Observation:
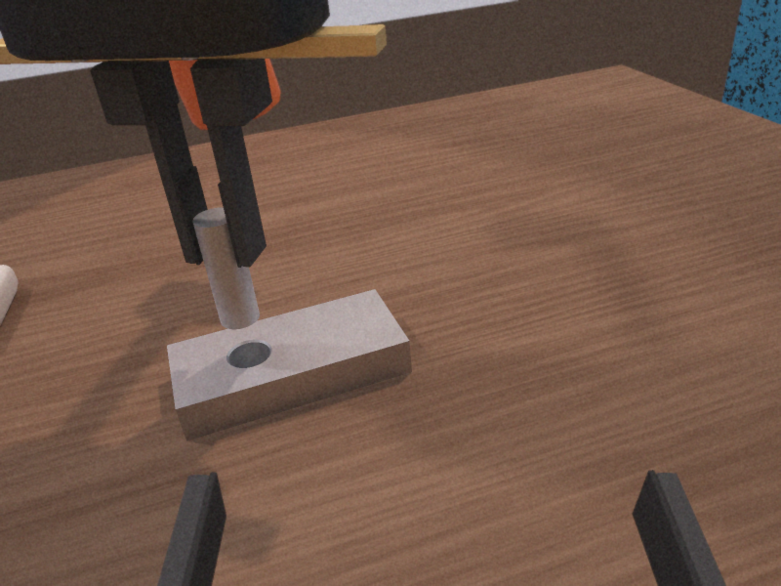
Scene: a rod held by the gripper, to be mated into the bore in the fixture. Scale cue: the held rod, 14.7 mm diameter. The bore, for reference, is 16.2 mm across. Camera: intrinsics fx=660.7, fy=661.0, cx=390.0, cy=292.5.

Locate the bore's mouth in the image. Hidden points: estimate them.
(249, 353)

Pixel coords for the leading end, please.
(240, 317)

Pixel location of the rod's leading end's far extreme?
(237, 307)

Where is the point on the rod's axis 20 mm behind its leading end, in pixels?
(228, 272)

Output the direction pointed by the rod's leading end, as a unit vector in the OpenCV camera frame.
[0.08, 0.83, 0.55]

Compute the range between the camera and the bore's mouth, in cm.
26.6 cm

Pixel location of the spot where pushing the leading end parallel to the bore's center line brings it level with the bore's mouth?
(249, 353)

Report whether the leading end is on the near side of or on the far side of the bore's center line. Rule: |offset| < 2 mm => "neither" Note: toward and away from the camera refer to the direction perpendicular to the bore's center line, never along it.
neither
